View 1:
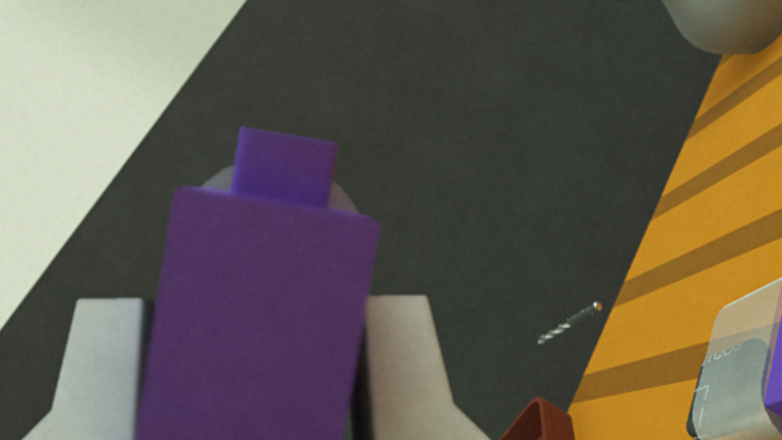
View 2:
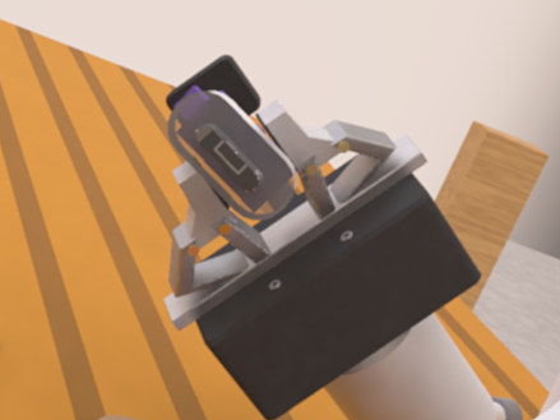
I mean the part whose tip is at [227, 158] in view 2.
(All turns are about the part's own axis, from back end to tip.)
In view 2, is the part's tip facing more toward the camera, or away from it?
toward
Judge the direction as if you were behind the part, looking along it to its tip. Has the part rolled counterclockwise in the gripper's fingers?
no
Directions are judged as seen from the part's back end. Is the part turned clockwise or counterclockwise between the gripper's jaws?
clockwise
